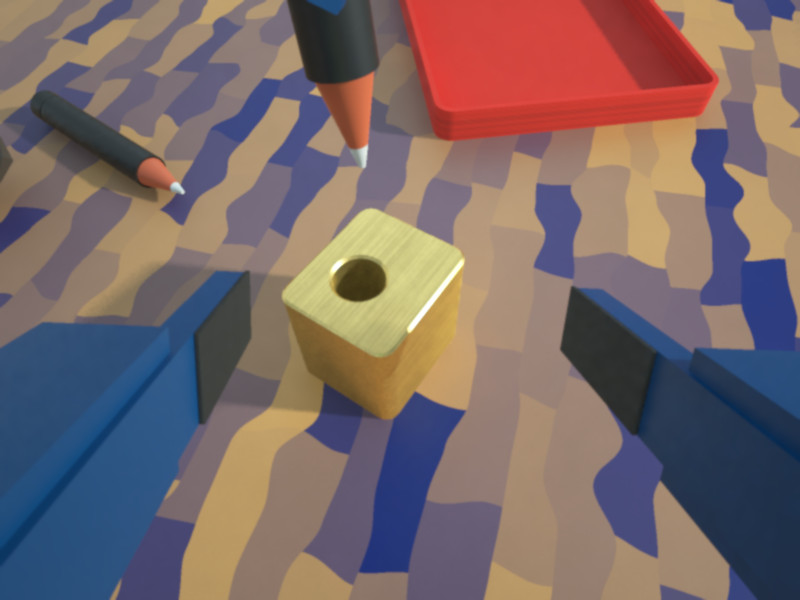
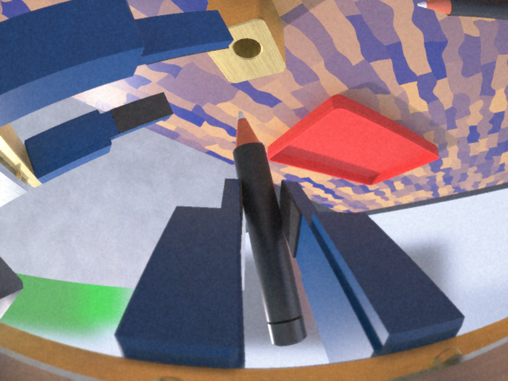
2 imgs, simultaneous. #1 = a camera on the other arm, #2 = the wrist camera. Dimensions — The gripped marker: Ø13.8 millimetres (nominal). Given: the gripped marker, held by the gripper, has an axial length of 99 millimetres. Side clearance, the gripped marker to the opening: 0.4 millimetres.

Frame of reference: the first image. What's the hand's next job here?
Swing the gripped marker's back end 5.0° right and 11.6° toward the camera, pivoting on its leading end. Shift the gripped marker 0.0038 m left. Then slide it straight in.
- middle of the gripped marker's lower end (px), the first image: [362, 166]
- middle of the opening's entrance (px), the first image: [358, 277]
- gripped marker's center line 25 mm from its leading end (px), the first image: [337, 41]
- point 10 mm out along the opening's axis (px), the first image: [355, 253]
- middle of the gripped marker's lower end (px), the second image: [240, 111]
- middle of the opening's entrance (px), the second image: [247, 49]
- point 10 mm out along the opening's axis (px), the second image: [246, 62]
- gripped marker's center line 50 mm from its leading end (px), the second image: [263, 218]
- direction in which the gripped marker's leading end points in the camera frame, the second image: [-0.20, -0.94, 0.29]
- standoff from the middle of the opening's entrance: 0.0378 m
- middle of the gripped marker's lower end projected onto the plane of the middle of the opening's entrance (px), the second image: [243, 53]
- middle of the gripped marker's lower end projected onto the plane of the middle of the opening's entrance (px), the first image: [373, 277]

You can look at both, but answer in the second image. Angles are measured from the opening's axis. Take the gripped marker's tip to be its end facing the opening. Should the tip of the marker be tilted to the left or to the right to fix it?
The tip should be tilted to the right.

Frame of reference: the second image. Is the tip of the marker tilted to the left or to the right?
The tip is tilted to the left.
